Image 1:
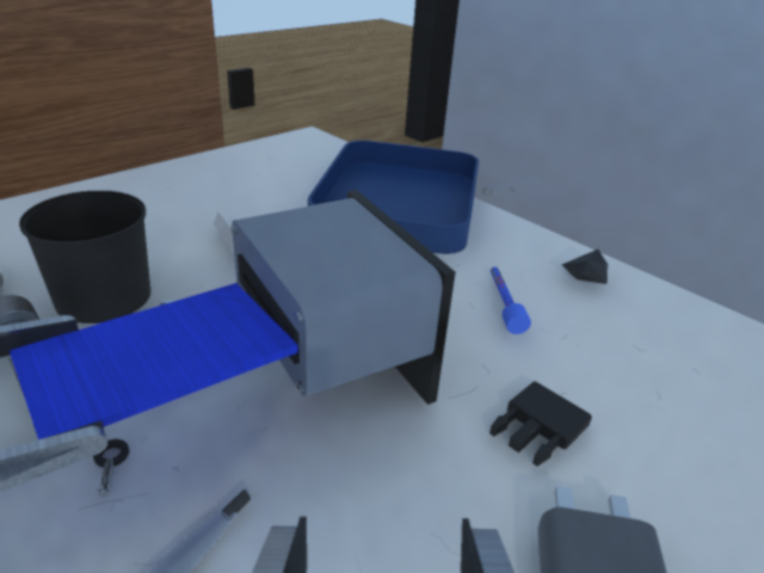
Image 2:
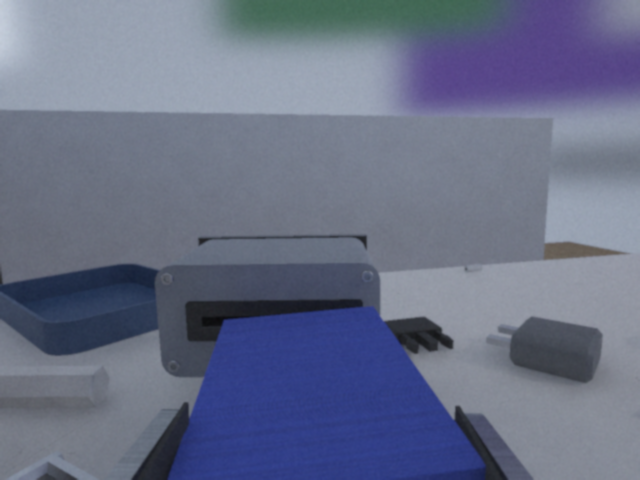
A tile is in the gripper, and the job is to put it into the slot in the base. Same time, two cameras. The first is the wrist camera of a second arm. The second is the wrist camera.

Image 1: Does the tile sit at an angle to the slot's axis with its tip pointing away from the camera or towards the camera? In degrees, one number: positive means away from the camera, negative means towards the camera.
4.9
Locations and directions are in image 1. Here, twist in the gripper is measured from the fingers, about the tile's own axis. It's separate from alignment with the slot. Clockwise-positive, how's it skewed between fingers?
-4.2°
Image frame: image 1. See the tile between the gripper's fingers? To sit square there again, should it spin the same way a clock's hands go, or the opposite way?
It should spin the same way as a clock's hands, by 4.2°.
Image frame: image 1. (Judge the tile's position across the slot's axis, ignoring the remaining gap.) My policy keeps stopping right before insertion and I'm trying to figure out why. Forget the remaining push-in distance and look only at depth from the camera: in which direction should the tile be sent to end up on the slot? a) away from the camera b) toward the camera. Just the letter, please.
a
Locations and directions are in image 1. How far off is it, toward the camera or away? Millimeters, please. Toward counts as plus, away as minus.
+10.2 mm
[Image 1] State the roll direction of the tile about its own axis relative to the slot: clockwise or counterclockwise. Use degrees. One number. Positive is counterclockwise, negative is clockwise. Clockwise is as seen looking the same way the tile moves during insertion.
2.8
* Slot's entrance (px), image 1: [263, 305]
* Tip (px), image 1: [265, 314]
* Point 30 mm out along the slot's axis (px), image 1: [198, 322]
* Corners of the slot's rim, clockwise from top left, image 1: [242, 270], [288, 338], [289, 345], [242, 277]
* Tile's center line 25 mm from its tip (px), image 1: [210, 333]
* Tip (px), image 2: [300, 317]
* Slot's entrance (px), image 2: [274, 321]
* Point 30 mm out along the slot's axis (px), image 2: [264, 352]
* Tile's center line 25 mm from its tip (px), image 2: [304, 342]
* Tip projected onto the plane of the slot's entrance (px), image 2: [300, 314]
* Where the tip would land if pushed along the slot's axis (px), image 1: [272, 313]
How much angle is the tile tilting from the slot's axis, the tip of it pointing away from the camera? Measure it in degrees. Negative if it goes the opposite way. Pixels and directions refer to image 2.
1.5
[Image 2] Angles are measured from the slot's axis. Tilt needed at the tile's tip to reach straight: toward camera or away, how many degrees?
Toward, 1.5°
